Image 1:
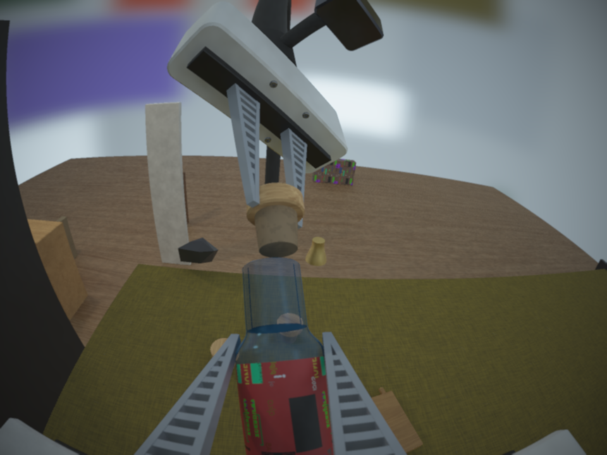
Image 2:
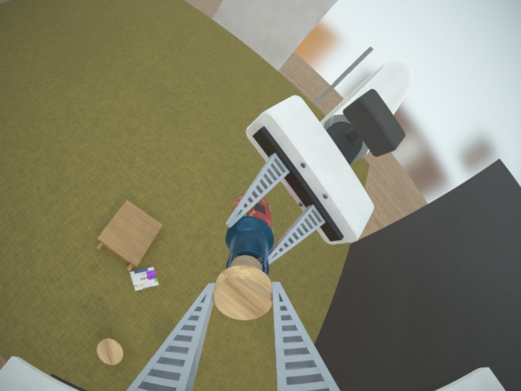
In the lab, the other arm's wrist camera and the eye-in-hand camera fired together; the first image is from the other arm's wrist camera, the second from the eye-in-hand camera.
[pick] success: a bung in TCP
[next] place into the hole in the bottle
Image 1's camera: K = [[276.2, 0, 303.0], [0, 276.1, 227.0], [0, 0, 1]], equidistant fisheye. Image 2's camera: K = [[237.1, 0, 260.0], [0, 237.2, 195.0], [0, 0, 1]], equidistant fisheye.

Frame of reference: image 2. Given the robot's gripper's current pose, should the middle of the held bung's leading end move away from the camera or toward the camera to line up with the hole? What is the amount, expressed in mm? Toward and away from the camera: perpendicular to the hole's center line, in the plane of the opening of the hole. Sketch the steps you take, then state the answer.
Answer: Image 2: leading end at (246, 268), hole at (247, 269)
Image 1: leading end at (278, 250), hole at (271, 267)
Let g be the gap along the axis, d the offset away from image 2's camera, and s the offset to the right in image 2
s ≈ -0.9 mm
In image 2 it looks -0.3 mm out along the axis: 0.56 g + 0.83 d = -0.3
In image 1 it looks 7.9 mm out along the axis: 0.94 g - 0.26 d + 0.22 s = 7.9
Solving: g = 7.2 mm, d = -5.2 mm
Answer: away, 5.2 mm

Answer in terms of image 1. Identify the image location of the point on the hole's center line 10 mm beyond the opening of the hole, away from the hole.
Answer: (269, 248)

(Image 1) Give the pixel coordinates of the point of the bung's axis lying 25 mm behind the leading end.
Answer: (275, 205)

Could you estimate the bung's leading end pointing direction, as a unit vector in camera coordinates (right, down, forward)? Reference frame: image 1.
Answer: [0.11, 0.88, -0.47]

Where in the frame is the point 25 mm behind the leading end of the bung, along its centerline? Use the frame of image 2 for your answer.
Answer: (242, 295)

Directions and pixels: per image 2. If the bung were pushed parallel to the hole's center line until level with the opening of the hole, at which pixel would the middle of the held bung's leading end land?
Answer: (246, 262)

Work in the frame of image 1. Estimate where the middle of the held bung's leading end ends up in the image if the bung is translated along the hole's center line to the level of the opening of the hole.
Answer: (279, 264)
